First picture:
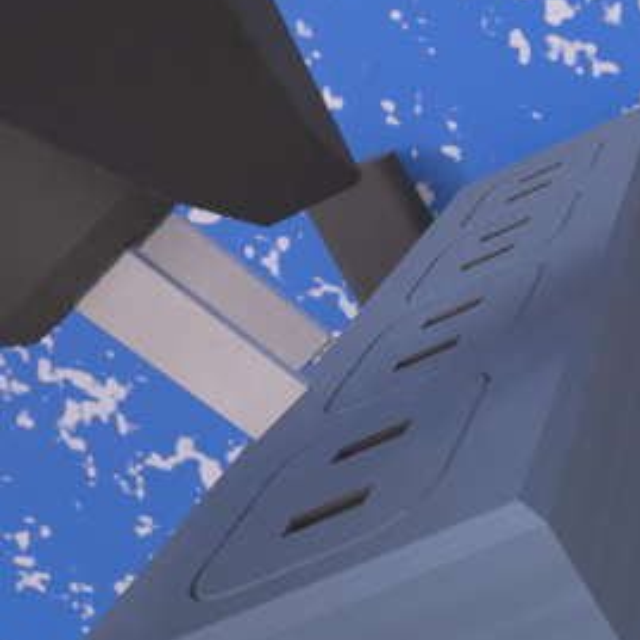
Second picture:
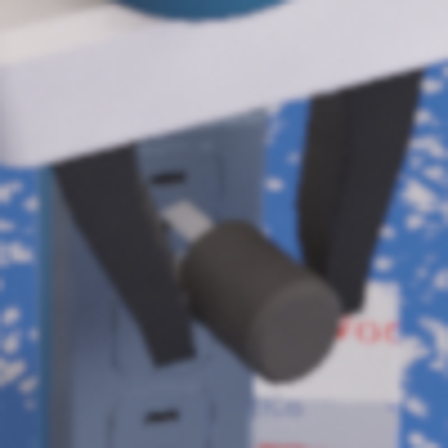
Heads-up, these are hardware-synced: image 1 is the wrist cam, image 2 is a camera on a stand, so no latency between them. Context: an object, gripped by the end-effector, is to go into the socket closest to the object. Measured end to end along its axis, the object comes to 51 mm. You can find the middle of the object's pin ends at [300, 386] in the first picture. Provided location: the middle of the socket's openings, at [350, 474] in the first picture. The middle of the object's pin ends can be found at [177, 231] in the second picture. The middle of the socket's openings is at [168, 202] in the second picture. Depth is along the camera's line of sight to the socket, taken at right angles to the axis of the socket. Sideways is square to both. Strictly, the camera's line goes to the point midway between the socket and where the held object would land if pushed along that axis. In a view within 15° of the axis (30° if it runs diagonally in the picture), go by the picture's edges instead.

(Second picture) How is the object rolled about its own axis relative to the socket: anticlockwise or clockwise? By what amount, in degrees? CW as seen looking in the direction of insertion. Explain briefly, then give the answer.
Across its tip, its midline runs from [165, 237] to [189, 225]
Matched to the socket, that would run from [165, 234] to [189, 227]
So it's rolled about 11° anticlockwise
Final answer: anticlockwise, 11°

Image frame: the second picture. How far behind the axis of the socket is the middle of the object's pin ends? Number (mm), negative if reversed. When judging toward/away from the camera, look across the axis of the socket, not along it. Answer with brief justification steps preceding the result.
The second picture: tip at [177, 231], socket at [168, 202]
The first picture: tip at [300, 386], socket at [350, 474]
Let g be the gap along the axis, d the offset away from the second picture's camera, and s the offset to the right in the second picture
s ≈ -0.3 mm
In the second picture it looks 6.8 mm out along the axis: 0.6 g + 0.8 d = 6.8
In the first picture it looks 8.9 mm out along the axis: 0.96 g + 0.28 d + 0.06 s = 8.9
Solving: g = 8.7 mm, d = 2.0 mm
Final answer: +2.0
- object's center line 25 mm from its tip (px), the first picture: [40, 188]
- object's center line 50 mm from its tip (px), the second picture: [297, 335]
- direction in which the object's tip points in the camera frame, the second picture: [-0.53, -0.32, 0.78]
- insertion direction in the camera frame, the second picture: [-0.24, -0.45, 0.86]
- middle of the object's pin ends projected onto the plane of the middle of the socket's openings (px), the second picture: [169, 208]
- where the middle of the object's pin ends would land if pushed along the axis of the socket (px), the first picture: [354, 465]

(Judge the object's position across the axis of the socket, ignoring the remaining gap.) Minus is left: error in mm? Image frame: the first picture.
0.7 mm

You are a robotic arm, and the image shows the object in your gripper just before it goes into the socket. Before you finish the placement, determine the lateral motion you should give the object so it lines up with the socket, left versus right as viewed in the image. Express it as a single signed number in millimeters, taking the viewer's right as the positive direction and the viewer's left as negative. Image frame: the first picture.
-0.7 mm
